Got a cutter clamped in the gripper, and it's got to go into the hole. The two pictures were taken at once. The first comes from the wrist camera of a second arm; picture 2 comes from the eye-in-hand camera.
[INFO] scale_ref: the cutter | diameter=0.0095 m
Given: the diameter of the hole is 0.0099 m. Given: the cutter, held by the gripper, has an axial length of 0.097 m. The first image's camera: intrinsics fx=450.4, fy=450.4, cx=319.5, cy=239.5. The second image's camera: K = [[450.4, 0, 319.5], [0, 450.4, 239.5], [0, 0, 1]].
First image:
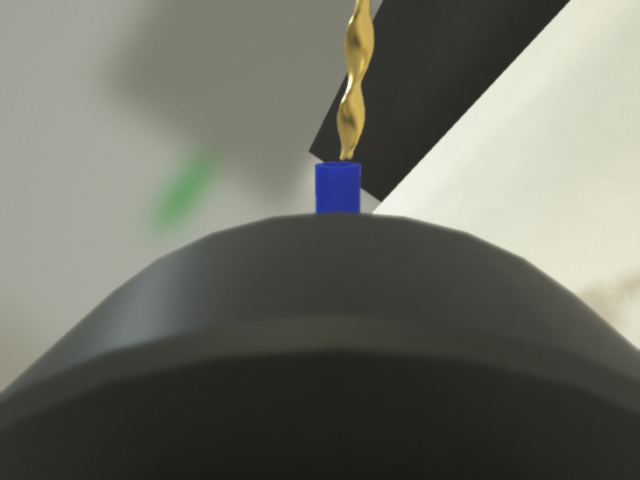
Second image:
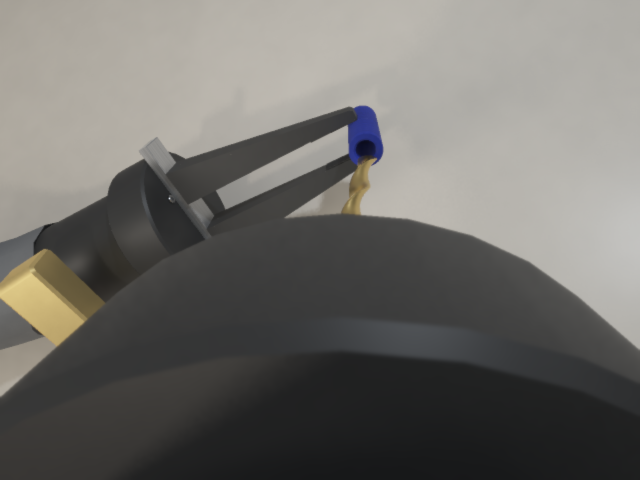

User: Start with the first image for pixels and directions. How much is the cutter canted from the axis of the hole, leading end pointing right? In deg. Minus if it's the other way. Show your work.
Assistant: Leading end at (346, 156)
30 mm back along its center line: (356, 69)
If it were straight, that would be at (346, 67)
The difference has a component of 8.8 px right
At about 3.0 px/mm, that's 8.8 / 3.0 = 2.9 mm
Its back end leans asin(2.9 / 30) = 6° that way, so its leading end points left
Answer: -6
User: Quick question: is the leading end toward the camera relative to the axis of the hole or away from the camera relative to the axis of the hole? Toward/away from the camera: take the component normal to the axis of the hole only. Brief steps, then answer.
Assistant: The first image: leading end at (346, 156), hole at (337, 164)
The second image: leading end at (367, 159), hole at (365, 150)
Let g be the gap along the axis, d the offset away from the first image's camera, and s the offset to the right in the first image
s ≈ 3.2 mm
In the first image it looks 2.9 mm out along the axis: 0.99 g + 0.12 d = 2.9
In the second image it looks 0.0 mm across the axis (right is positive): 0.95 d + 0.3 s = 0.0
Solving: g = 3.1 mm, d = -1.0 mm
Answer: Toward
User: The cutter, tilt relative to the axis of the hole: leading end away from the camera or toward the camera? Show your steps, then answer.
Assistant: If it were straight, the cutter would be seen about 84° from end-on
It's seen about 70° from end-on
Its back end leans 84 - 70 = 14° toward the camera, so its leading end points away from the camera
Answer: Away
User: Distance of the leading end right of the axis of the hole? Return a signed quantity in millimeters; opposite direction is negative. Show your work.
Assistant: Leading end at (346, 156), hole at (337, 164)
Gap along the axis ≈ 3.1 mm
Pushed straight in, it lands at (346, 164)
Its miss has a component of 8.8 px right
Scale that way ≈ 2.75 px/mm
Offset = 8.8 / 2.75 = 3.2 mm
Answer: 3.2
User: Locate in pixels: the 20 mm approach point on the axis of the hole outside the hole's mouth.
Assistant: (337, 107)
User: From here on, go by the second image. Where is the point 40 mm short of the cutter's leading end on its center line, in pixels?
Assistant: (353, 210)
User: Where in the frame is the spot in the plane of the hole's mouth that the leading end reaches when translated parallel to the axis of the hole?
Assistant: (366, 157)
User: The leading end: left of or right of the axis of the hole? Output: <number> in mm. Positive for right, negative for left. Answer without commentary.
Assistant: 0.0
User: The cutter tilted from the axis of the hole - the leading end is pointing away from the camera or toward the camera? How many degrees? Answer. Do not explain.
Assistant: Toward, 10°
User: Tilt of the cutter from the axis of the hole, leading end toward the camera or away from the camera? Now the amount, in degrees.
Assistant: Toward, 10°
